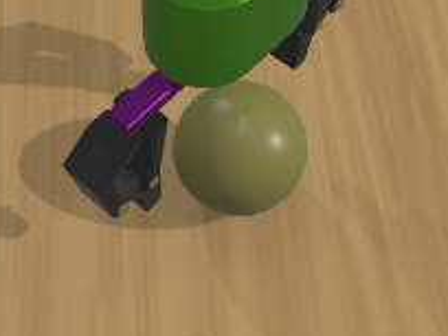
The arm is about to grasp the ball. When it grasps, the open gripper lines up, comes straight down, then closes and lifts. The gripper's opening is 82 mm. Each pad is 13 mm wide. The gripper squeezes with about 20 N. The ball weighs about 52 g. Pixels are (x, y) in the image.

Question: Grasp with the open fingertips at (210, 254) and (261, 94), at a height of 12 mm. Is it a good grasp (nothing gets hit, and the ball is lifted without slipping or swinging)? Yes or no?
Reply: Yes
